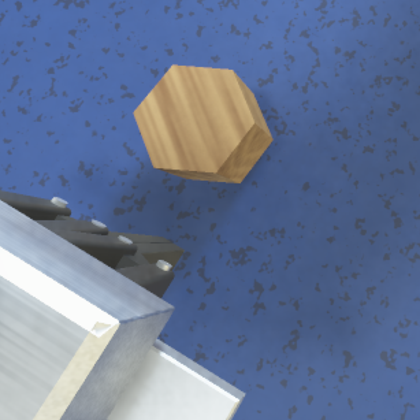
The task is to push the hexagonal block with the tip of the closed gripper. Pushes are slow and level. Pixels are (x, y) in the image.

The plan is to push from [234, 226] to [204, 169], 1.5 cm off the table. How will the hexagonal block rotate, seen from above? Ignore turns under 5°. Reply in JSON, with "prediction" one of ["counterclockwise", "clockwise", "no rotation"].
{"prediction": "clockwise"}
